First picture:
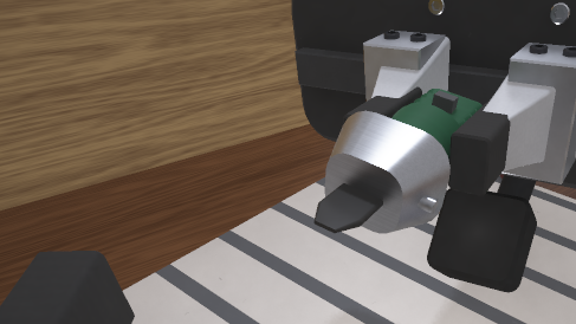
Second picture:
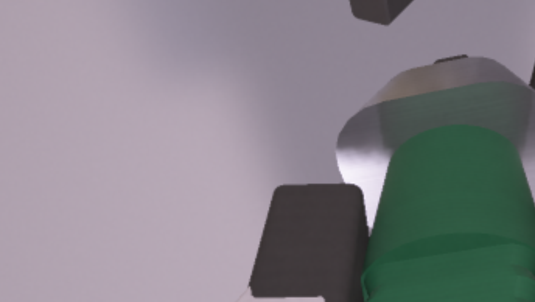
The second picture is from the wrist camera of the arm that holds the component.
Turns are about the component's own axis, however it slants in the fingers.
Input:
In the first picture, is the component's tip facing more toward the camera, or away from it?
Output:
Toward
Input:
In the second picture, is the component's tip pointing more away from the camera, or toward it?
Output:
Away
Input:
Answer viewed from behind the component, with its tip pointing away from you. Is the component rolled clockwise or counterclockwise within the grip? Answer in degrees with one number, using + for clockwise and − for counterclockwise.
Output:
-11
